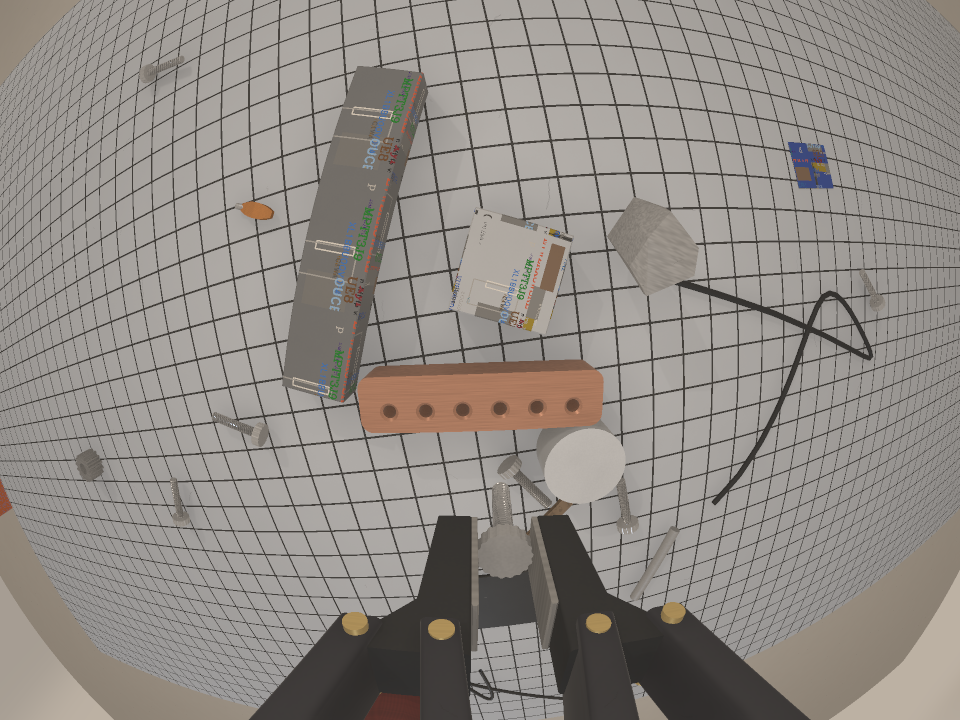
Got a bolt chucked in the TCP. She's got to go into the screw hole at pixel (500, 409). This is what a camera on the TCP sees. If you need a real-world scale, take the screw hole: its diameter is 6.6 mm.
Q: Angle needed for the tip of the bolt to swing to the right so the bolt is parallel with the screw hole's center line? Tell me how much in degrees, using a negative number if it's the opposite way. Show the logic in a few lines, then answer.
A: Tip at (500, 489)
30 mm back along its center line: (503, 539)
If it were straight, that would be at (507, 544)
The difference has a component of 2.9 px to the left
At about 3.74 px/mm, that's 2.9 / 3.74 = 0.8 mm
Its back end leans asin(0.8 / 30) = 2° that way, so its tip points to the right
Final answer: -2
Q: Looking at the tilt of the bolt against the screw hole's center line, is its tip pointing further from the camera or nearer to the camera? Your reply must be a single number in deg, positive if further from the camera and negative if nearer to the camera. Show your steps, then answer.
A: Tip at (500, 489)
30 mm back along its center line: (503, 539)
If it were straight, that would be at (507, 544)
The difference has a component of 4.6 px nearer to the camera
At about 2.84 px/mm, that's 4.6 / 2.84 = 1.6 mm
Its back end leans asin(1.6 / 30) = 3° that way, so its tip points further from the camera
Final answer: 3
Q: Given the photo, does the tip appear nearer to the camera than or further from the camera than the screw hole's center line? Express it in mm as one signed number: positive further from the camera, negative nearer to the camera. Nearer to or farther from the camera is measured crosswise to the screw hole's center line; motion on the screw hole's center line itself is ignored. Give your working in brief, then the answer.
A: Tip at (500, 489), screw hole at (500, 409)
Gap along the axis ≈ 63.6 mm
Pushed straight in, it lands at (492, 423)
Its miss has a component of 11.9 px further from the camera
Scale that way ≈ 1.95 px/mm
Offset = 11.9 / 1.95 = 6.1 mm
Final answer: 6.1
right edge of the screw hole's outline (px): (507, 408)
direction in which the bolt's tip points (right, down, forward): [0.03, -0.17, 0.99]
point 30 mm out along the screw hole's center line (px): (505, 433)
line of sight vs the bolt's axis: 28°
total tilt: 3°
